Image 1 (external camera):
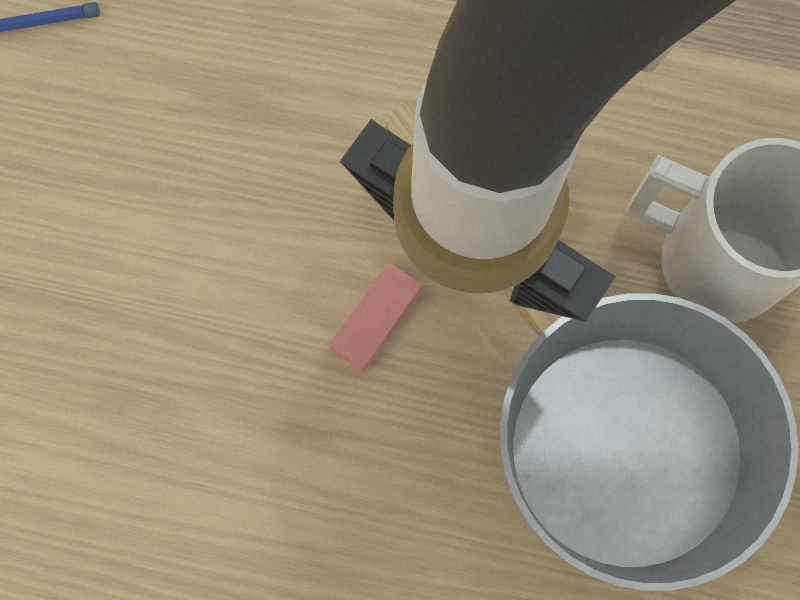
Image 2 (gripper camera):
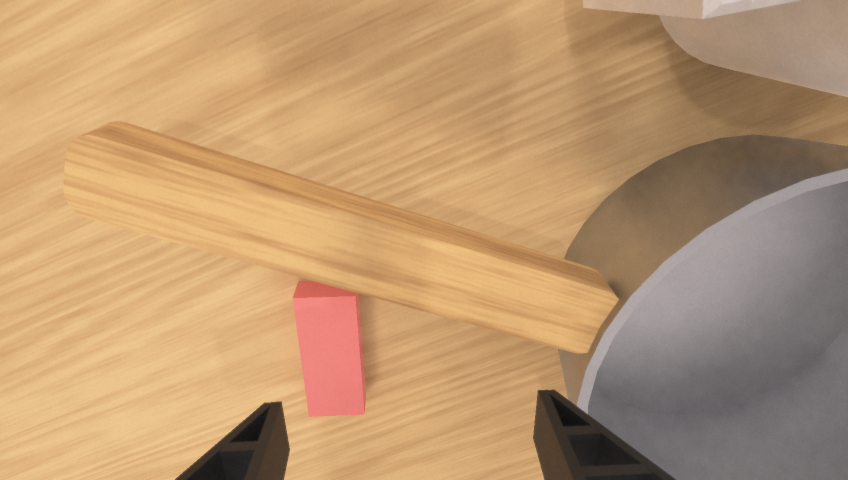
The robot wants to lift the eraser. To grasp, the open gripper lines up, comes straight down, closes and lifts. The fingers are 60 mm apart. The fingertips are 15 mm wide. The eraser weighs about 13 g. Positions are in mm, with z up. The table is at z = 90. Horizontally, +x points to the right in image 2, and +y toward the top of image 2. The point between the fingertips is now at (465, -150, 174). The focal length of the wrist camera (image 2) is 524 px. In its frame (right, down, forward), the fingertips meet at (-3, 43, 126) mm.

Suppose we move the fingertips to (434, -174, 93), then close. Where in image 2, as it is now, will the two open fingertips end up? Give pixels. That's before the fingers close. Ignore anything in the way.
(251, 318) and (403, 312)

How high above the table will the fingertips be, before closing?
3 mm

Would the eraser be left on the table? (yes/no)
no

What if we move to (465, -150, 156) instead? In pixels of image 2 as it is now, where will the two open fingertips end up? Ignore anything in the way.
(298, 375) and (519, 366)

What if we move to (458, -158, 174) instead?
(258, 452) and (502, 440)

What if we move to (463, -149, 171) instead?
(281, 413) and (526, 402)

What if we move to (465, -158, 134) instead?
(313, 347) and (502, 339)

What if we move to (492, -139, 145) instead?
(396, 313) and (605, 305)

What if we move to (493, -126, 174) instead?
(402, 339) and (669, 328)
